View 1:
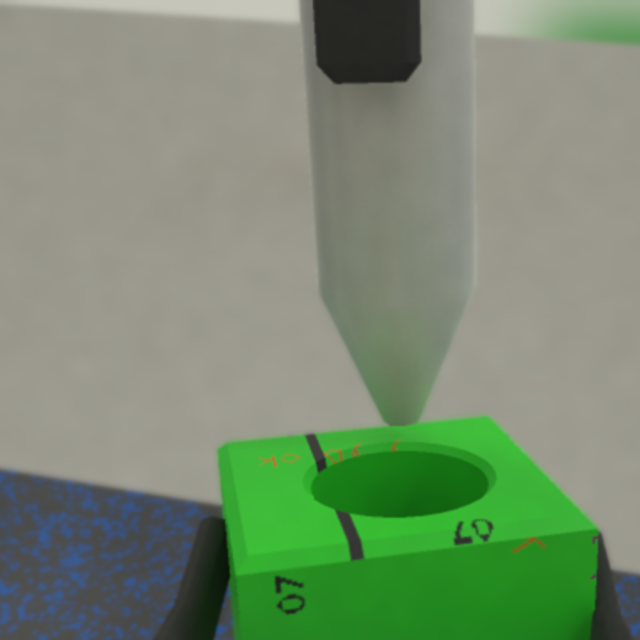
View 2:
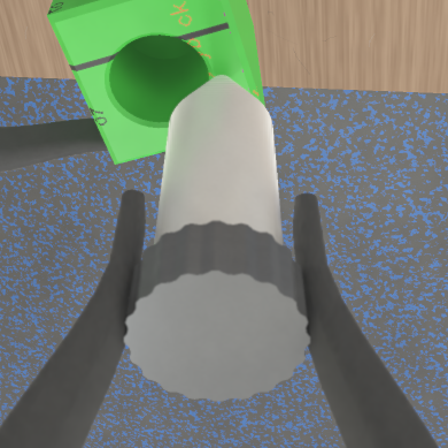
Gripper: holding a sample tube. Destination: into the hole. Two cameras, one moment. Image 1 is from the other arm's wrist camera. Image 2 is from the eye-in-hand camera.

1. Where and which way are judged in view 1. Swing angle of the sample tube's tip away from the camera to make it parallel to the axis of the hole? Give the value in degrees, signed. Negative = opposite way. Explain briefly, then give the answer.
Tip at (401, 419)
30 mm back along its center line: (393, 202)
If it were straight, that would be at (396, 201)
The difference has a component of 1.0 px toward the camera
At about 0.96 px/mm, that's 1.0 / 0.96 = 1.0 mm
Its rear end leans asin(1.0 / 30) = 2° that way, so its tip points away from the camera
So: -2
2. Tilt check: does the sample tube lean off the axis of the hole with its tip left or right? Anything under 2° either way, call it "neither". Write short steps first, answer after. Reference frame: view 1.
Tip at (401, 419)
30 mm back along its center line: (393, 202)
If it were straight, that would be at (396, 201)
The difference has a component of 2.2 px left
At about 7.74 px/mm, that's 2.2 / 7.74 = 0.3 mm
Its rear end leans asin(0.3 / 30) = 1° that way, so its tip points right
So: neither
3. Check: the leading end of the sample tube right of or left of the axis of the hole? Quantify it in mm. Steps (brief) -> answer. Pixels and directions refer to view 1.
Tip at (401, 419), hole at (399, 476)
Gap along the axis ≈ 2.8 mm
Pushed straight in, it lands at (401, 437)
Its miss has a component of 3.4 px right
Scale that way ≈ 7.45 px/mm
Offset = 3.4 / 7.45 = 0.5 mm
So: right, 0.5 mm
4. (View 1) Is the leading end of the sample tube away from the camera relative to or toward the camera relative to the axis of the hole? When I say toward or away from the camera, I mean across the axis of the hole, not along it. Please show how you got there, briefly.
View 1: tip at (401, 419), hole at (399, 476)
View 2: tip at (221, 85), hole at (159, 82)
Let g be the gap along the axis, d the offset away from view 1's camera, and s the offset to the right in view 1
s ≈ 0.5 mm
In view 1 it looks 8.0 mm out along the axis: 0.92 g + 0.39 d = 8.0
In view 2 it looks 13.8 mm across the axis (right is positive): 0.98 d + 0.18 s = 13.8
Solving: g = 2.8 mm, d = 14.0 mm
So: away
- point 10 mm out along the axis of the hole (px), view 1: (397, 401)
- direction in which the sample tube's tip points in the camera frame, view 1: [0.03, 0.93, 0.37]
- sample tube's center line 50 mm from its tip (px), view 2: (218, 232)
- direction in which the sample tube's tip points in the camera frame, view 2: [0.02, -0.53, 0.85]
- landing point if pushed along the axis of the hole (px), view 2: (221, 79)
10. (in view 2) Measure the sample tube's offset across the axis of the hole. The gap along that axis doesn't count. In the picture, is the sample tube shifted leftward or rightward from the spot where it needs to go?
It's shifted rightward.
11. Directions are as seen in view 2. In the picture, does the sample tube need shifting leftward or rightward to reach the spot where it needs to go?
It needs shifting leftward.
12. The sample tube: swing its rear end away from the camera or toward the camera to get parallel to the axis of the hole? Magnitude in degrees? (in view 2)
0°
